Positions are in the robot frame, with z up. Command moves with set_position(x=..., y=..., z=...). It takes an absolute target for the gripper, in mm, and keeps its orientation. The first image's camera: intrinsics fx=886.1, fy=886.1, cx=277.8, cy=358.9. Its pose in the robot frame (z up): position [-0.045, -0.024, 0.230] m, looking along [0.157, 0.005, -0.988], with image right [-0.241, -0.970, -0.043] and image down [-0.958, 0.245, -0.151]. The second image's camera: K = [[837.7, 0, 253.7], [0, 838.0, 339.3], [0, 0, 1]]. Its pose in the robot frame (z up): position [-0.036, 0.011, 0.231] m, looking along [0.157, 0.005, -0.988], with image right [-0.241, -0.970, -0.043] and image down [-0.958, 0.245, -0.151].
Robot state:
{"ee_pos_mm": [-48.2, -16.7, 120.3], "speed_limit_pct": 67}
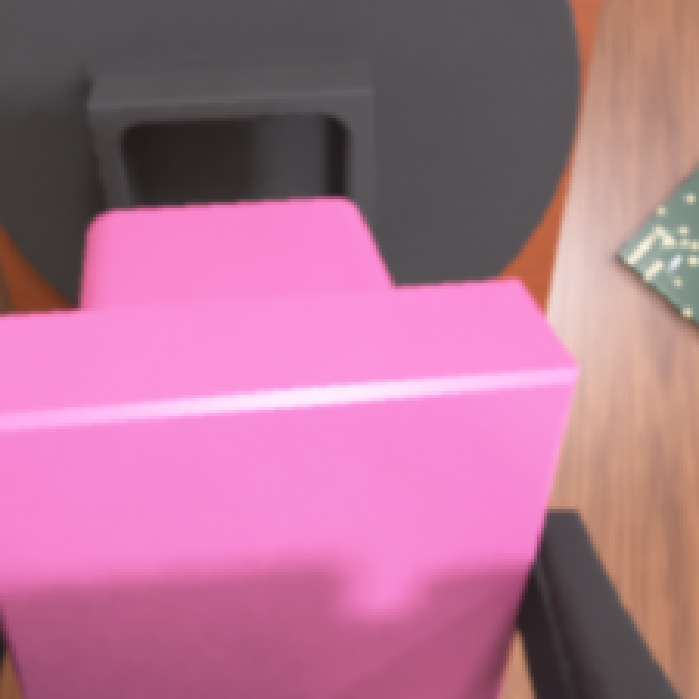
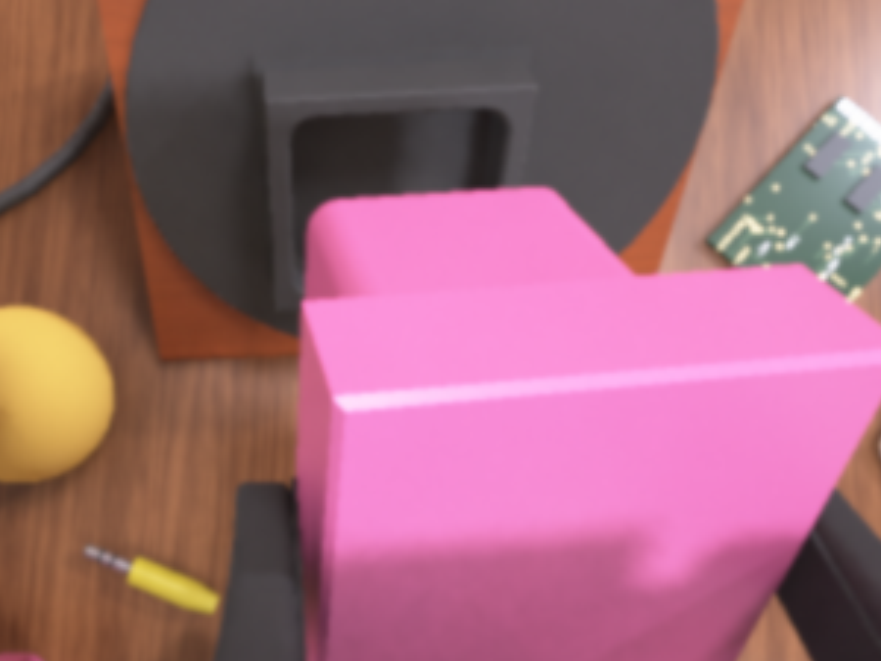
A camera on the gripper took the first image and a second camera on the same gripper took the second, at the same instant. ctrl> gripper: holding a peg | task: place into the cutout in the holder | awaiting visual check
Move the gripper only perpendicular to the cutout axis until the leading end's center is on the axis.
set_position(x=-51.4, y=-16.1, z=116.6)

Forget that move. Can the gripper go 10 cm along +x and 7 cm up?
set_position(x=51.8, y=-16.7, z=190.3)

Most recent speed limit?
67%
